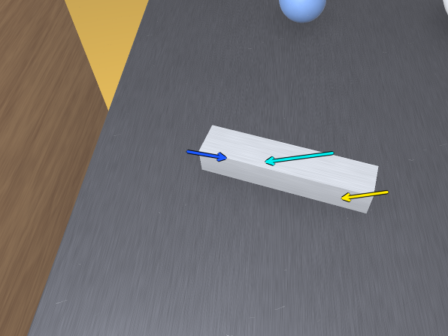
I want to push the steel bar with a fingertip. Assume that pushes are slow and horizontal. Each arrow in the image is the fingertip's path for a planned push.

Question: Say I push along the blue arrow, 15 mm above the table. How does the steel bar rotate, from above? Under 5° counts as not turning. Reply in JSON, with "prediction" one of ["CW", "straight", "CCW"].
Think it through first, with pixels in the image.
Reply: The push goes from [187, 151] to [224, 157].
In the image, it goes mostly right.
The center of mass is at [286, 167].
The push's line passes through the center of mass.
Pushing right, through the center of mass, slides it with almost no turn.
Answer: {"prediction": "straight"}
